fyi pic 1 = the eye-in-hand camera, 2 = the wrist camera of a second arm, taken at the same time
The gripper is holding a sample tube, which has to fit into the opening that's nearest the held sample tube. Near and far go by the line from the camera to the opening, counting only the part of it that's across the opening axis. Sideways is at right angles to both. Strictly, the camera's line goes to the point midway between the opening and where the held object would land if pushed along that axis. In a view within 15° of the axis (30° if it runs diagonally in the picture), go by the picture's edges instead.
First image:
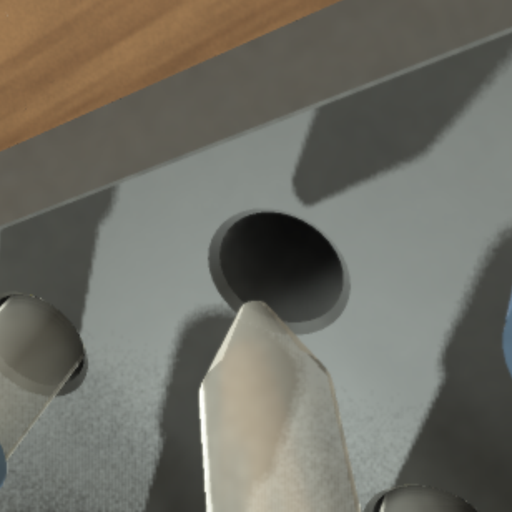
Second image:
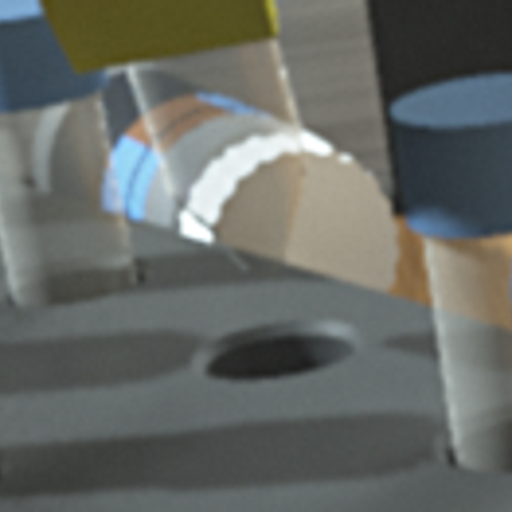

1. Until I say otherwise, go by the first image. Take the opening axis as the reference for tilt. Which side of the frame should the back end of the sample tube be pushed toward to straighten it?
Left
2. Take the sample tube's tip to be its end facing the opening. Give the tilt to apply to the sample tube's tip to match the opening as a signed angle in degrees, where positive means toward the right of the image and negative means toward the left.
+24°
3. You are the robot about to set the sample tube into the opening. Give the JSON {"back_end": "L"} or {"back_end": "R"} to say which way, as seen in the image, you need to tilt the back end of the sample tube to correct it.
{"back_end": "L"}
